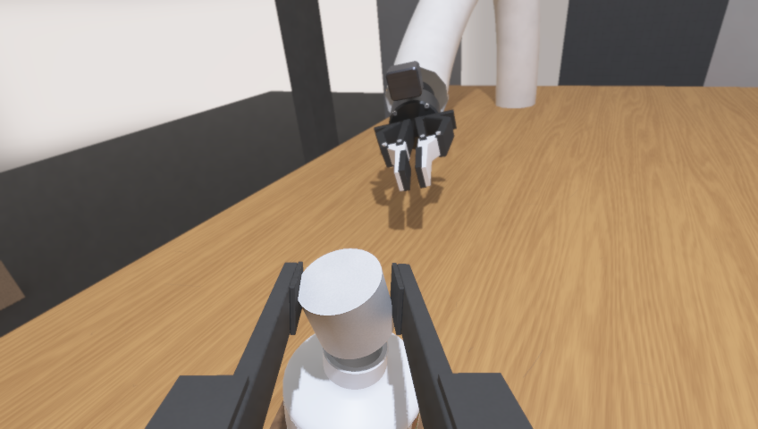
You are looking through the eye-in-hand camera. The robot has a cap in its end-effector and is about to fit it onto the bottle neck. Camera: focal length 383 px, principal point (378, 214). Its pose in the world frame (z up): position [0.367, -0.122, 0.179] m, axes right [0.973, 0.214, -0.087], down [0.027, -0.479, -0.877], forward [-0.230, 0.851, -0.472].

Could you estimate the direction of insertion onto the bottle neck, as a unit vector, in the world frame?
[-0.15, 0.00, -0.99]
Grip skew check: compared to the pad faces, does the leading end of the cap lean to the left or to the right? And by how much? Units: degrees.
Right, 16°
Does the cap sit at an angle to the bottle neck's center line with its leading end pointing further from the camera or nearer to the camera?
Further
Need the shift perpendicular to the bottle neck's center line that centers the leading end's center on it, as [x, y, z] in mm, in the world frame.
[0.3, -1.1, -0.1]
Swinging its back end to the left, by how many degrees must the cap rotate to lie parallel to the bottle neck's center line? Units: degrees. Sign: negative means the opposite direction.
-16
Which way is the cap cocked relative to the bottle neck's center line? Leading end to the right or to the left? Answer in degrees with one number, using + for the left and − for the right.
-16
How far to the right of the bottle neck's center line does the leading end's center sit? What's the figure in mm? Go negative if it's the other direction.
-0.1
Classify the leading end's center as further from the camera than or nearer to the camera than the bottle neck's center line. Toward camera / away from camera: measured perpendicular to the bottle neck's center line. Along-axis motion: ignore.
Further
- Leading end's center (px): (356, 323)
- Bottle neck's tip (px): (355, 344)
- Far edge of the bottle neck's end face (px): (356, 321)
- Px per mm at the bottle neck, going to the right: 2.1
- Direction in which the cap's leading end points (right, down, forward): [0.21, 0.78, 0.59]
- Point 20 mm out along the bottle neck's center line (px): (357, 314)
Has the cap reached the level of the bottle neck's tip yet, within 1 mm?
No
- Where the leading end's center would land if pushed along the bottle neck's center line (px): (355, 342)
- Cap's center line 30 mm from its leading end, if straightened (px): (358, 273)
